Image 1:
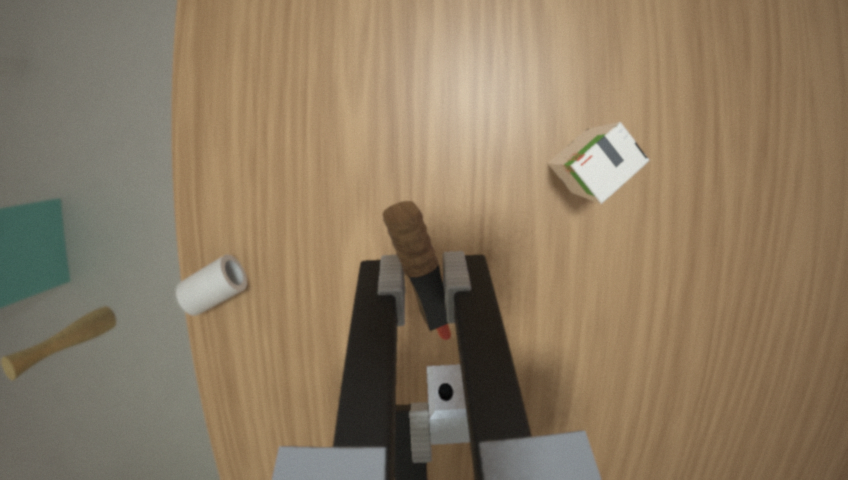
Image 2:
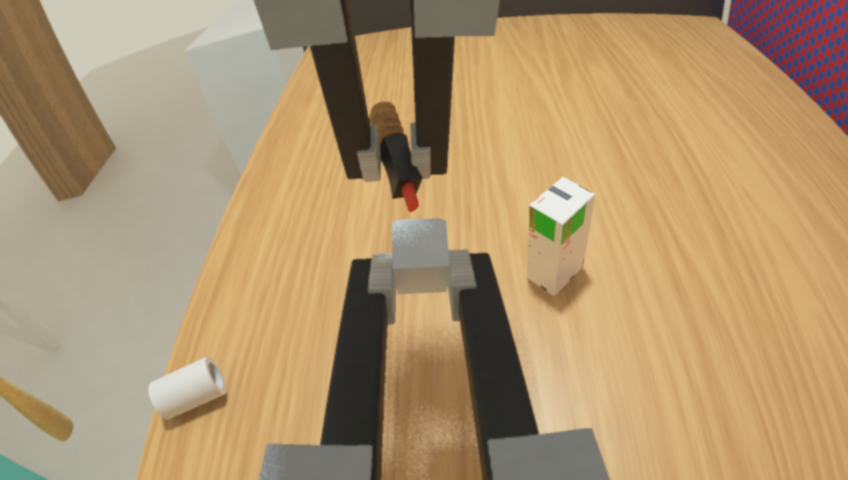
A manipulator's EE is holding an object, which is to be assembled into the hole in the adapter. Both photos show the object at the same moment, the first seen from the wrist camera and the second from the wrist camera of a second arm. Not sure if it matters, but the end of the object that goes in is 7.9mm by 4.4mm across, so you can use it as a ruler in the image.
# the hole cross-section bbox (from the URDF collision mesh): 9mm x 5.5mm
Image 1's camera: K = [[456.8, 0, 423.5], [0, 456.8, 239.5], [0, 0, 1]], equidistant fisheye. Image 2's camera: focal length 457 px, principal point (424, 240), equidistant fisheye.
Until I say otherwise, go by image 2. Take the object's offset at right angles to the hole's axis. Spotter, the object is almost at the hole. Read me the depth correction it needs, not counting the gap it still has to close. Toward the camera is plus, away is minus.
+13.3 mm
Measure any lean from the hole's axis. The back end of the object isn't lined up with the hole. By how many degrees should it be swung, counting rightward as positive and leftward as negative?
+14.5°
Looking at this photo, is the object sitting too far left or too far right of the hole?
It's sitting too far right.
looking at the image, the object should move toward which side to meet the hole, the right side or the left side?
the left side
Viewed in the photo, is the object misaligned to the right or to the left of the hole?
Right
